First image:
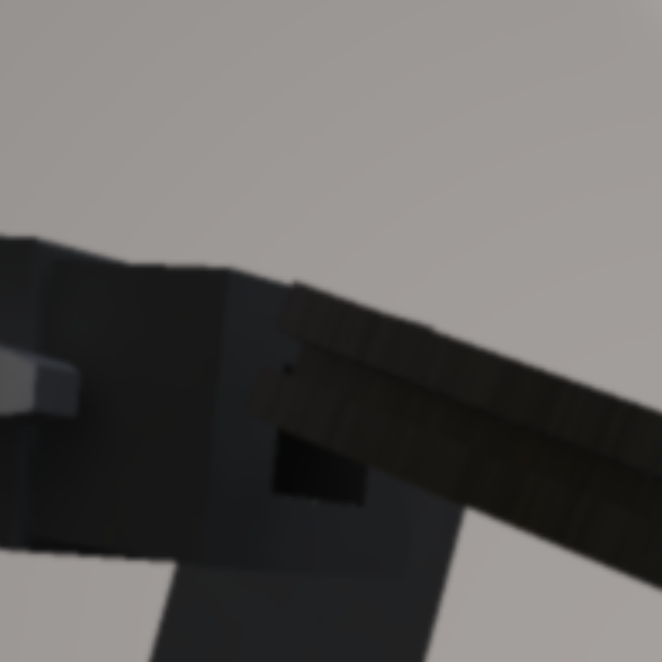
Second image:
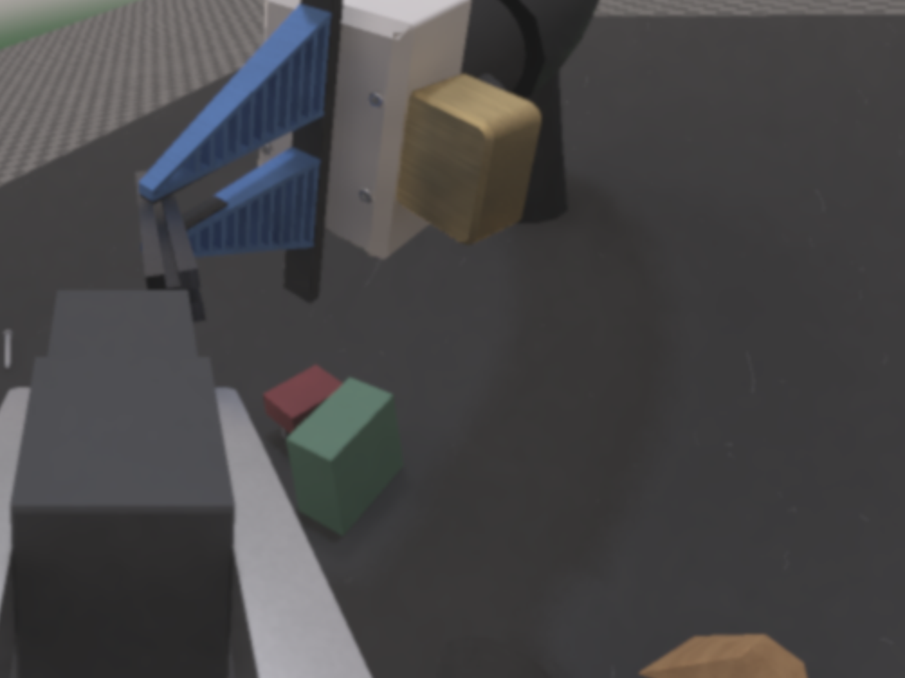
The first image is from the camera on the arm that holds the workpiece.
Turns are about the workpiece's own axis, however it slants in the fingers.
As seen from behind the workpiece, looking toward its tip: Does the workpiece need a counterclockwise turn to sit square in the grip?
Yes
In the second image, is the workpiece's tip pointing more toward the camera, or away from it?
Toward
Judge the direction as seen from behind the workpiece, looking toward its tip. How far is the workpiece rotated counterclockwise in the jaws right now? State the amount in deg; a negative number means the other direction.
-7
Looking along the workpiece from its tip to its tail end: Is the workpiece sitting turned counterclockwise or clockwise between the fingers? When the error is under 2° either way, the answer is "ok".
Counterclockwise
